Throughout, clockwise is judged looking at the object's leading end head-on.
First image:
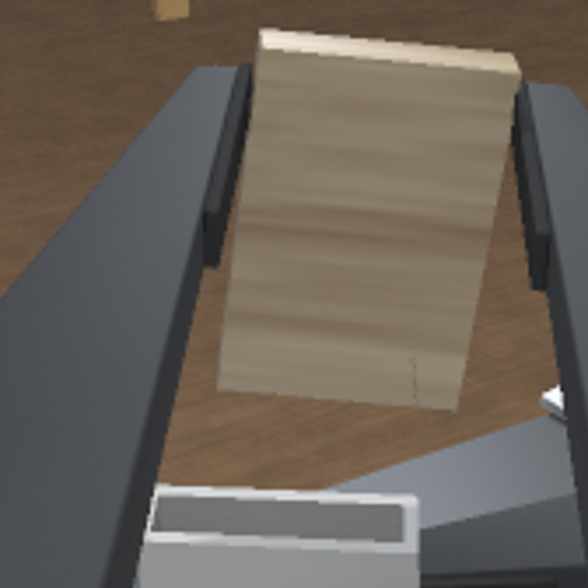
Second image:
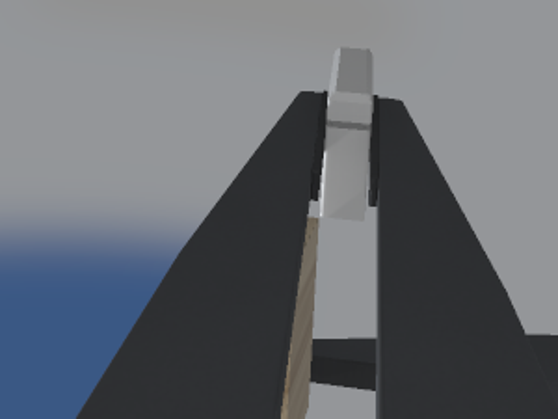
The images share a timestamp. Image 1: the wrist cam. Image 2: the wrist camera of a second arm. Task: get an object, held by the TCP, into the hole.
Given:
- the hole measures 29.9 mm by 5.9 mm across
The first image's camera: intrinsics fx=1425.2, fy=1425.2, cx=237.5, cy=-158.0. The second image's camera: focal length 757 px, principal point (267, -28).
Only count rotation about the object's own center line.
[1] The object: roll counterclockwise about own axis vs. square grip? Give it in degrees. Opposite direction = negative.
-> -6

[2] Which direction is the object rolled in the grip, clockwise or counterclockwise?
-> Clockwise
